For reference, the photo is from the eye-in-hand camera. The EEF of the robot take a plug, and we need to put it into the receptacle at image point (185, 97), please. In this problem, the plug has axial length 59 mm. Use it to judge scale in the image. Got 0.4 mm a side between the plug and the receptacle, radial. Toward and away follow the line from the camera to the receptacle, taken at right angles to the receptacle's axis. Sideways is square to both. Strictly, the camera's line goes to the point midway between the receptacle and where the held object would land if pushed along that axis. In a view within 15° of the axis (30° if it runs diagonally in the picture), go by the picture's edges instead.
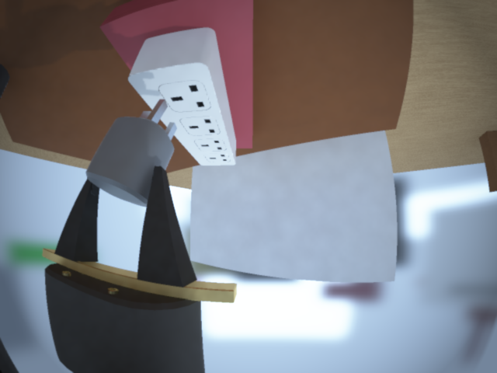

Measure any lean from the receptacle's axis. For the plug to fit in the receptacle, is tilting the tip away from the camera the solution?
No
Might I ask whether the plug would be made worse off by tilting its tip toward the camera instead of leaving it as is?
No
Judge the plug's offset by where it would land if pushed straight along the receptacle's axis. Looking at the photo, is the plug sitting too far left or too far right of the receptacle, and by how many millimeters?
Too far left, 18.4 mm
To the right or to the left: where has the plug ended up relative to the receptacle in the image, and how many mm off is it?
To the left, 18.4 mm
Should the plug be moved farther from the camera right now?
Yes
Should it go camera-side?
No.
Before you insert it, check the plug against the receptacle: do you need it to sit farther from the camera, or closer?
Farther
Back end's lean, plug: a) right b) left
b
